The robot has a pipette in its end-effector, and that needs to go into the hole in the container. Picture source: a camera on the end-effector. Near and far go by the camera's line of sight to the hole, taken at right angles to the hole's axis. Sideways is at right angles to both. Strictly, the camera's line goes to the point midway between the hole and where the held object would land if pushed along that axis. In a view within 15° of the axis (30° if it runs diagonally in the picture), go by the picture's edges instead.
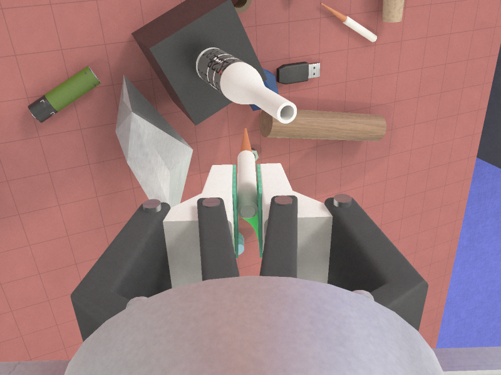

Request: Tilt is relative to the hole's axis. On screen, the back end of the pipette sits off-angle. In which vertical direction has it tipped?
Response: Down

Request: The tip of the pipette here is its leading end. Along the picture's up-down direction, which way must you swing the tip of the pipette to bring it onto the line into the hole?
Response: Downward

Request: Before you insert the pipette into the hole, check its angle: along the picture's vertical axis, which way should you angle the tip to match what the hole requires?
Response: Down

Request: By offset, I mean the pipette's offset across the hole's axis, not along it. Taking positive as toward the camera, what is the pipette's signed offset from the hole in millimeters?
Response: +18.3 mm

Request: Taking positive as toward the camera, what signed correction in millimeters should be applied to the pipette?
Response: -18.3 mm

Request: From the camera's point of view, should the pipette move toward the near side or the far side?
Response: Toward the far side.

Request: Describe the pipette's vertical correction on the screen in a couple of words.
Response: Move it up

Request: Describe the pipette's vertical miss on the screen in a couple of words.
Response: Too far down

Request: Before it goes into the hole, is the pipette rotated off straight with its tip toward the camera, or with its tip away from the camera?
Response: It's rotated with its tip away from the camera.
